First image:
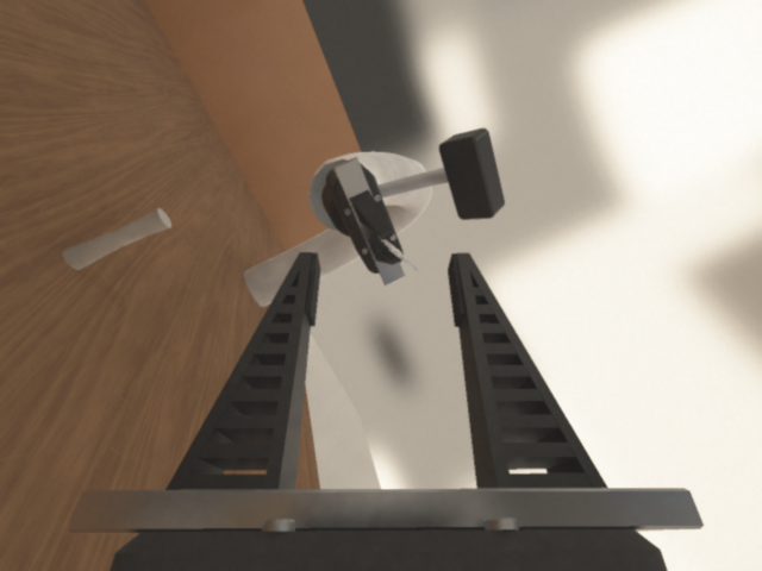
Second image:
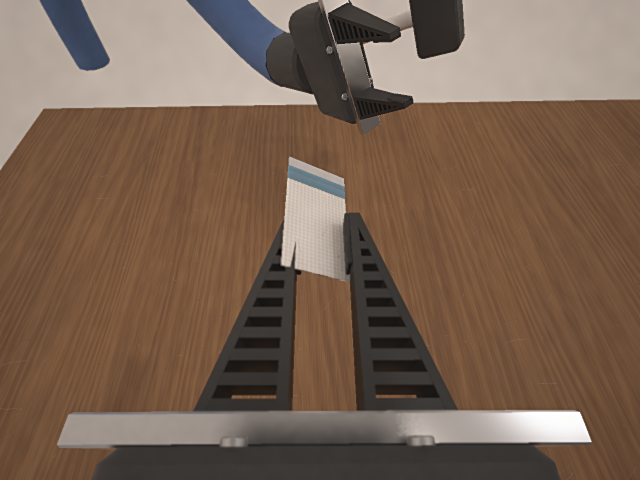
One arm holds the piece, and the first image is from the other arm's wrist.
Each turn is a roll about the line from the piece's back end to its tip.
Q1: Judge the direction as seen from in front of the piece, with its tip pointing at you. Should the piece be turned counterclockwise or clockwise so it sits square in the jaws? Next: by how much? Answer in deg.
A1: clockwise, 28.1°
